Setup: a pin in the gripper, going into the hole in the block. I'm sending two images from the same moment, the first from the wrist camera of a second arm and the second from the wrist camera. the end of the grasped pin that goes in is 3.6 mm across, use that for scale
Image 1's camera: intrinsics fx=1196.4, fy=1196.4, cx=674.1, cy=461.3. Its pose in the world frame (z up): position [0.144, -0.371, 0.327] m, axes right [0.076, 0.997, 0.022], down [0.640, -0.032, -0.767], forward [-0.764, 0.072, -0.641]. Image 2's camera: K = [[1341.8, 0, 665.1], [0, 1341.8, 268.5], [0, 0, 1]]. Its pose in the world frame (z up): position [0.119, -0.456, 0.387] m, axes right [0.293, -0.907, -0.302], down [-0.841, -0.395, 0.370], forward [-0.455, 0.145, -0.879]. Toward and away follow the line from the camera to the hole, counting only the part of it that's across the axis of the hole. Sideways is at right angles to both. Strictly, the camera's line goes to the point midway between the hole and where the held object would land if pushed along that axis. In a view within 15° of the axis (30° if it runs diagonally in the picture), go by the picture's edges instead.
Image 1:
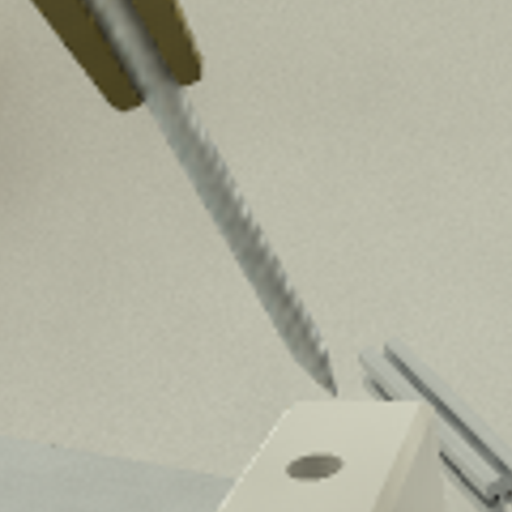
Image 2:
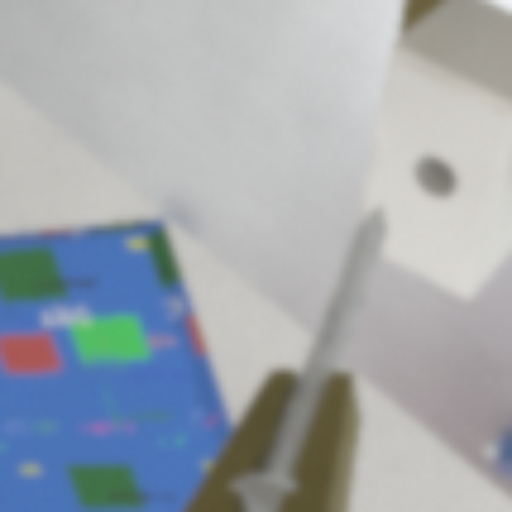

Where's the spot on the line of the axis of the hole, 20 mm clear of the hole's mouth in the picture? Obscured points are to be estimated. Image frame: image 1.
[287, 289]
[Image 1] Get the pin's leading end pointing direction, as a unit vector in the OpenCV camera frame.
[0.31, 0.78, 0.54]
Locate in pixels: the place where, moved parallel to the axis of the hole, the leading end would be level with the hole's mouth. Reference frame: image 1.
[344, 461]
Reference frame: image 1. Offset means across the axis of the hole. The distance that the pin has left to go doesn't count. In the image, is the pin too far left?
No
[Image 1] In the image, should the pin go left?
Yes
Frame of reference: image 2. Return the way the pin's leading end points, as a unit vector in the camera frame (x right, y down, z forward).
[0.02, -0.57, 0.82]
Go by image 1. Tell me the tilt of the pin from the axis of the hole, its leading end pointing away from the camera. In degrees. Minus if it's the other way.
1
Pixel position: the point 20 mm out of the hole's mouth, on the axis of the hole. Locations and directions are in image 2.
[350, 263]
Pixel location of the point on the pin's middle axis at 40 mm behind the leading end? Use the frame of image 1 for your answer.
[123, 24]
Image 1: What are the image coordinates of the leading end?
[335, 395]
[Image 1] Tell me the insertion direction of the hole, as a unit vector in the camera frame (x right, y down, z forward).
[0.00, 0.89, 0.46]
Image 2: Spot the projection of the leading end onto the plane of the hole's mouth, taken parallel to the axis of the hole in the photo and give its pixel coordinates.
[413, 174]
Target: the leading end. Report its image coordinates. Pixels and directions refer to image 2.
[381, 206]
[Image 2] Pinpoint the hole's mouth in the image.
[435, 177]
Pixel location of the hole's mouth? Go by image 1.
[314, 466]
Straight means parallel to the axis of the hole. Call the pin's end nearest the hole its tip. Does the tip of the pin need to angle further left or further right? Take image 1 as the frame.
Further left
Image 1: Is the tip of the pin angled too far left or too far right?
Too far right
